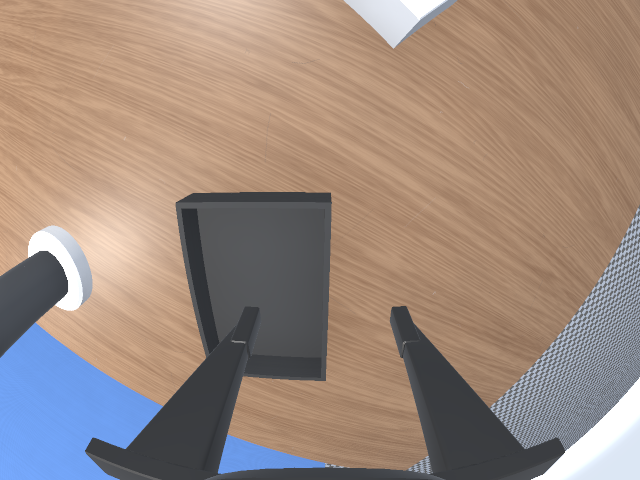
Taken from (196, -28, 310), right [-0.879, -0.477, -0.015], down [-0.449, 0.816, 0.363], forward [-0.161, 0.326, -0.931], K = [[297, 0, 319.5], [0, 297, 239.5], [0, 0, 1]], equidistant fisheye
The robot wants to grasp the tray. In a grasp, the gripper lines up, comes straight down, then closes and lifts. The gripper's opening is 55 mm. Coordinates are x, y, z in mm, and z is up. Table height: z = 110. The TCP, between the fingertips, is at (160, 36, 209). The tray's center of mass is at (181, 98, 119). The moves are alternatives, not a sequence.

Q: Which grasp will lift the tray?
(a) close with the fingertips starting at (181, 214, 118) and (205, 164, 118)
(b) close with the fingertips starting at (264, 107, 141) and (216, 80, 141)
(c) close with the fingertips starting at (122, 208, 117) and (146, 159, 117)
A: (c)

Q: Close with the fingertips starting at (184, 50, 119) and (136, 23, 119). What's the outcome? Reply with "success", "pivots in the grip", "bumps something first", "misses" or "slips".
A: success

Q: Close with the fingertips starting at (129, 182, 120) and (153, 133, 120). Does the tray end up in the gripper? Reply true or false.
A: true
